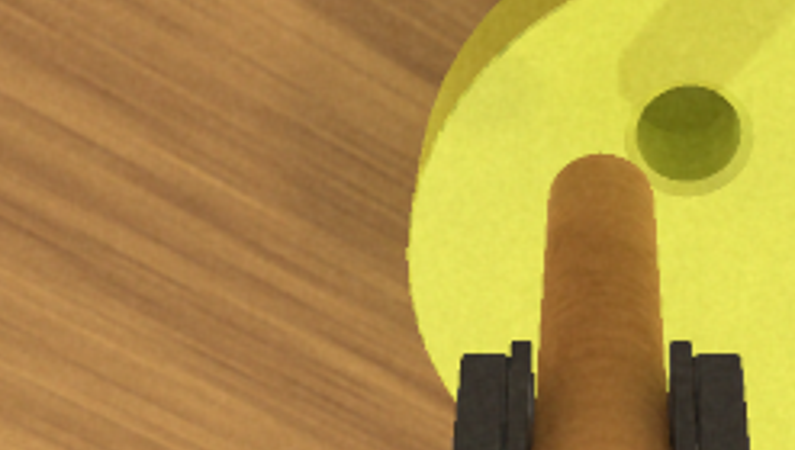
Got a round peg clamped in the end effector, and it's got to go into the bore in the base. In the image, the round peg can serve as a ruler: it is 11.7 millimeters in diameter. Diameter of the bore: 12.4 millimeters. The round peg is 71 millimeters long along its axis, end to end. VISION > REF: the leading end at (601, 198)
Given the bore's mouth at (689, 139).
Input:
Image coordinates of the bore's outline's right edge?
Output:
(742, 134)

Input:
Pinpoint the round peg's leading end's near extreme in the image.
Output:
(597, 158)

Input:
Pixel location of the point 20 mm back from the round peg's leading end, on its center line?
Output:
(601, 283)

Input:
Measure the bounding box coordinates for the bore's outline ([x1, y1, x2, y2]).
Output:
[636, 90, 742, 186]

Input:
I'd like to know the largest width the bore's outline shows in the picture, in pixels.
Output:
106

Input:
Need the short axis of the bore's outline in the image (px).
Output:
95

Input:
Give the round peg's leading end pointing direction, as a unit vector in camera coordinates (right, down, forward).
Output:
[0.00, -0.50, 0.87]

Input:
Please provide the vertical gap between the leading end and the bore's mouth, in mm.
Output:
12.2

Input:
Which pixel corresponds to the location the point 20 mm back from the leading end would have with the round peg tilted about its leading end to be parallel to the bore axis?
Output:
(604, 291)

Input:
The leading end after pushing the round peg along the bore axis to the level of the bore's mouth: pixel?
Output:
(599, 150)

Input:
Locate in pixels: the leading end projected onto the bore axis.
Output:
(695, 187)

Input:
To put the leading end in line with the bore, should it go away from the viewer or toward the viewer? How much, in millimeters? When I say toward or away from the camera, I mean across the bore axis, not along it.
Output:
0.4 mm toward

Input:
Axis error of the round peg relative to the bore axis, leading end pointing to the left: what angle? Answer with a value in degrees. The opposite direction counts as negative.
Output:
-0.7

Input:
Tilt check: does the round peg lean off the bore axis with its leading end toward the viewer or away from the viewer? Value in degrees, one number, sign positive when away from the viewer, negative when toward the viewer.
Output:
2.4
